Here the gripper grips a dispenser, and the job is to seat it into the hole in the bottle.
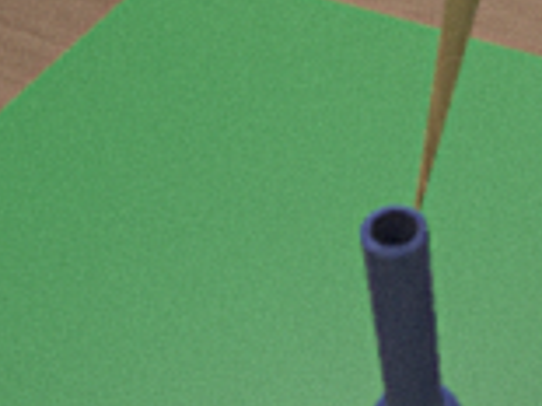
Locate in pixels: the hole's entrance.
(393, 228)

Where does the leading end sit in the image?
(417, 207)

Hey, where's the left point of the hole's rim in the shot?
(368, 231)

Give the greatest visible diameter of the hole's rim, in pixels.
50

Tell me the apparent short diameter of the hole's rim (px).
37

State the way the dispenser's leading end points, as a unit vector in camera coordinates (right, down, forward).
[-0.21, 0.71, 0.68]

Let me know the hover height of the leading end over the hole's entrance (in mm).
3.1

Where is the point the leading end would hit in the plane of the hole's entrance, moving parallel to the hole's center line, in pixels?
(419, 221)

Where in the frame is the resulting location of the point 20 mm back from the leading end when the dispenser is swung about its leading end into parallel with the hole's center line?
(407, 103)

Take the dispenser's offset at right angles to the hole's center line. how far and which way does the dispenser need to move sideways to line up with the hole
3.7 mm left

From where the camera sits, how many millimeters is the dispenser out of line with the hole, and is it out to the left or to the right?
3.7 mm, to the right

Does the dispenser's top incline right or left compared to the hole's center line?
right

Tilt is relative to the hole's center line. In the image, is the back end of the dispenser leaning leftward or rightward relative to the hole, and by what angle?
Rightward, 12°
